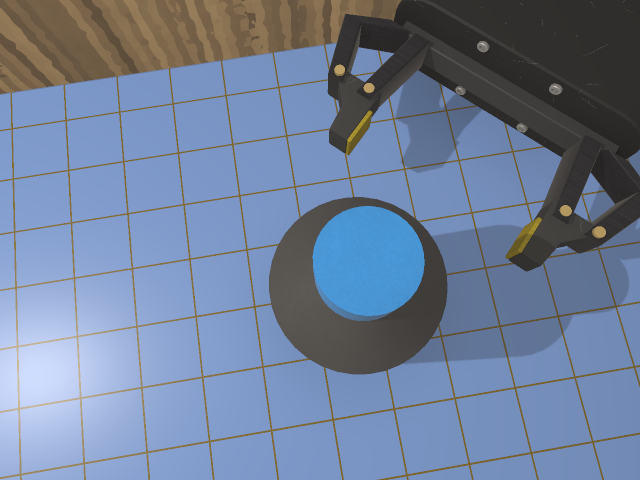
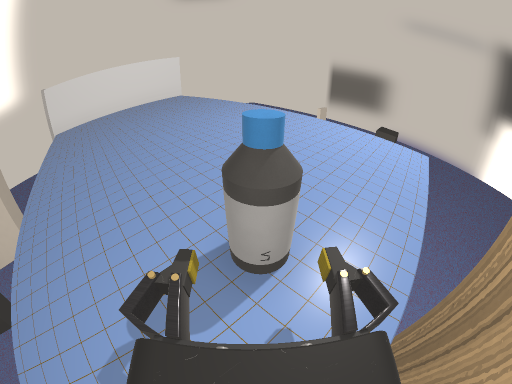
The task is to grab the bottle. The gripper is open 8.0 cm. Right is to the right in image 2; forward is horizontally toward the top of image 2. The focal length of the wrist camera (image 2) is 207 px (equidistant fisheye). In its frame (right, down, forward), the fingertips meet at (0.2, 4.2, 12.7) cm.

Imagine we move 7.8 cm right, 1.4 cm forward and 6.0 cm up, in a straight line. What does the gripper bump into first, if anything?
Nothing
